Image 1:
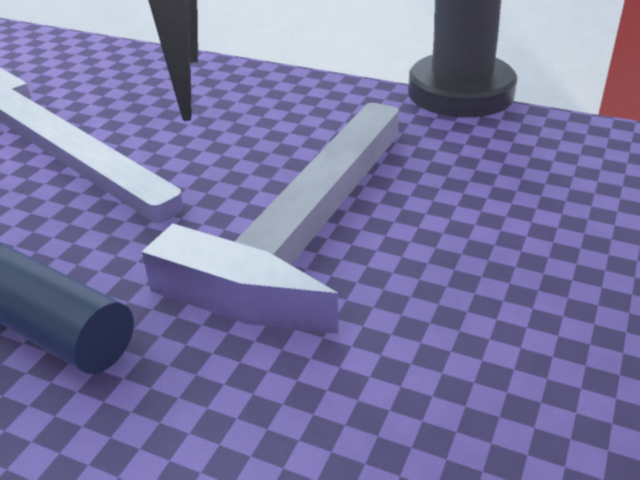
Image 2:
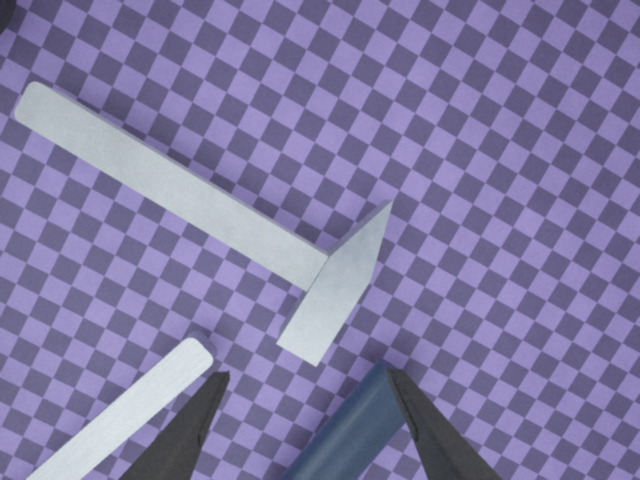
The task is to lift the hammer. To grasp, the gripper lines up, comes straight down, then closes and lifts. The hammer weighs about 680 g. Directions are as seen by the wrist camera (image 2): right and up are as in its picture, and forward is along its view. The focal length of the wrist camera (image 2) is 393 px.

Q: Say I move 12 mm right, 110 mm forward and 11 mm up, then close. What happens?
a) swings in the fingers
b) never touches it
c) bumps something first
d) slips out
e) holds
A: a
